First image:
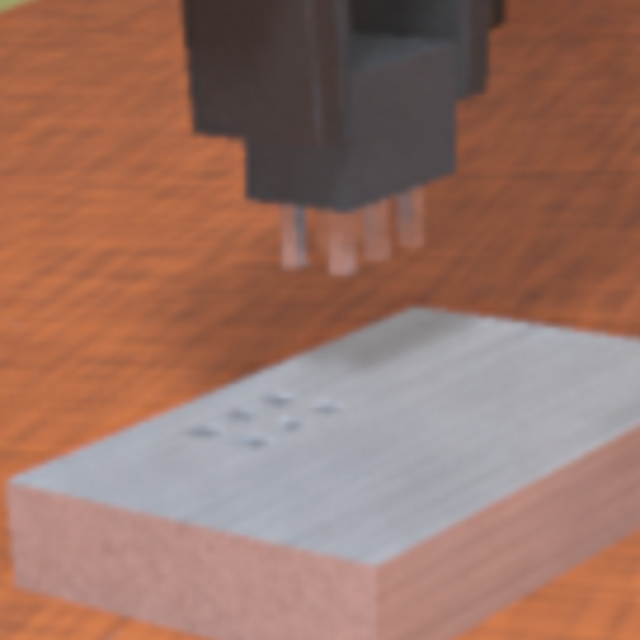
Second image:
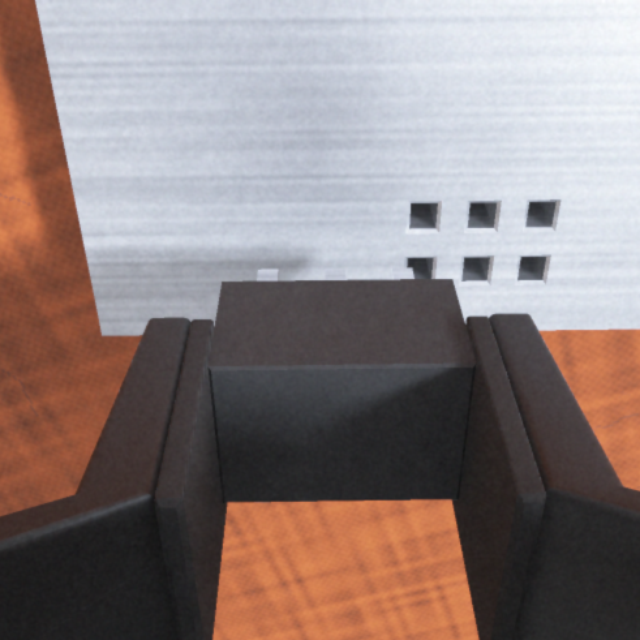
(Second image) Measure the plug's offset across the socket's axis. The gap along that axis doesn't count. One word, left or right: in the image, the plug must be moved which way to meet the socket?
right
